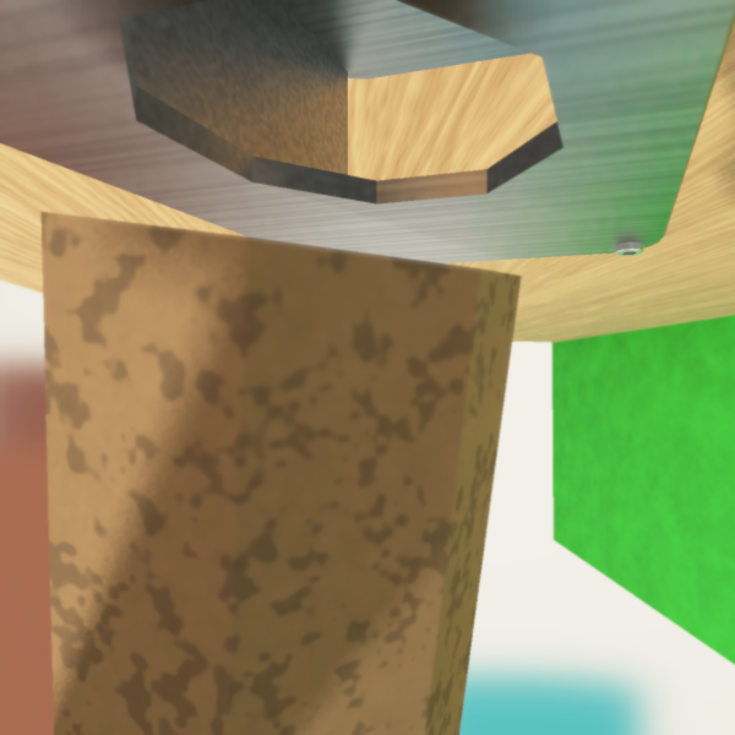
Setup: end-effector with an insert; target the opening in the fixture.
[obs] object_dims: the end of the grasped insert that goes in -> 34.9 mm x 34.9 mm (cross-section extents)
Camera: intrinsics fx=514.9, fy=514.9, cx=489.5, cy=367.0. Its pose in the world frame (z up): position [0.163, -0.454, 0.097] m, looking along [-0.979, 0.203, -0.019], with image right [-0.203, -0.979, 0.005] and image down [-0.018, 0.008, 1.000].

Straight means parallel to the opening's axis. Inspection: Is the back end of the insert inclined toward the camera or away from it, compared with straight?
The back end is inclined 13° away from the camera.

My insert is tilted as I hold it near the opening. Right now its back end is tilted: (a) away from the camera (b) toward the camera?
a

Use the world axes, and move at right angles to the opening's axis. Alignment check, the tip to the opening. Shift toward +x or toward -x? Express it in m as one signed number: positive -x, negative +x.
0.002

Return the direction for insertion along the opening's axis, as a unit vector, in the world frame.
[0.00, 0.00, -1.00]

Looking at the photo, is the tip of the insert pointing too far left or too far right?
It's pointing too far right.

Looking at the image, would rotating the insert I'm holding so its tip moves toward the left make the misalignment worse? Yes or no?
No

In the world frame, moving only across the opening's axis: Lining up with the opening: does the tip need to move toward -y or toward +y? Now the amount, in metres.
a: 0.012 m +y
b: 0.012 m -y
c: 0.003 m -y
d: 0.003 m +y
c

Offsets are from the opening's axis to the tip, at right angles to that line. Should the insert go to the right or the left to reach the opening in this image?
The right

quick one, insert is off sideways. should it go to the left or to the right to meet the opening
to the right

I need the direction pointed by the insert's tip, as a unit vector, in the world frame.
[0.16, -0.17, -0.97]

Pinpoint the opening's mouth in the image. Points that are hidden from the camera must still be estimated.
[362, 134]

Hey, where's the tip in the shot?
[315, 248]

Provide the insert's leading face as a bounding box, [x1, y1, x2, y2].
[49, 212, 516, 274]

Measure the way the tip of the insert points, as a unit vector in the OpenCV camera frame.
[0.13, -0.98, -0.17]

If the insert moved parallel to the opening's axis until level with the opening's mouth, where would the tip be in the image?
[315, 126]

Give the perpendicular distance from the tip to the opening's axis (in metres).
0.004 m
